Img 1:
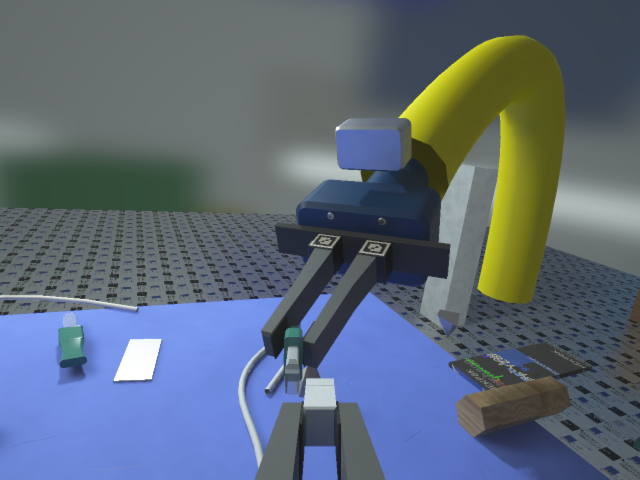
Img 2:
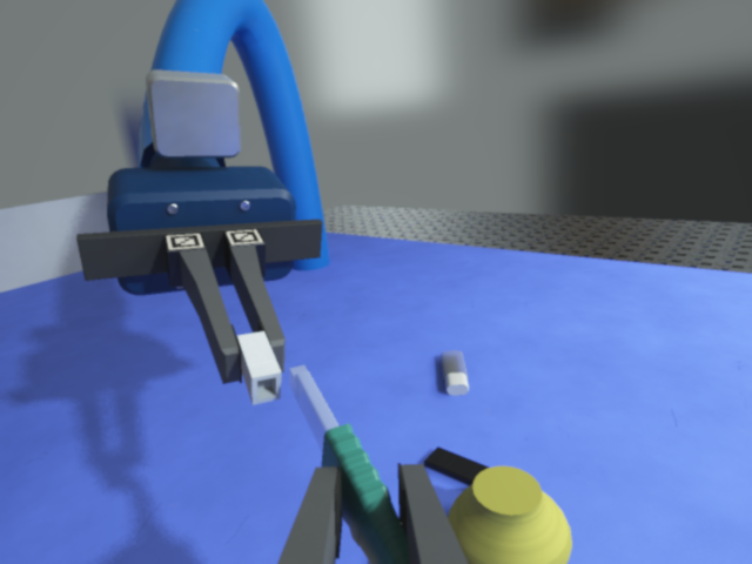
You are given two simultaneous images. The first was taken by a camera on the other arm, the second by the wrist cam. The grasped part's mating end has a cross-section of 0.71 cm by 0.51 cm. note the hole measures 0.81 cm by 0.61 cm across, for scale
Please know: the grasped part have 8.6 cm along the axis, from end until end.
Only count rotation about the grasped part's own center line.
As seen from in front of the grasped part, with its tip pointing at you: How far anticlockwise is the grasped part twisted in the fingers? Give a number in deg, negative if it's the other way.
8.1
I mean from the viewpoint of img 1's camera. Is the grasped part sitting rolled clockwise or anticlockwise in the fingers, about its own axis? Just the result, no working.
Anticlockwise
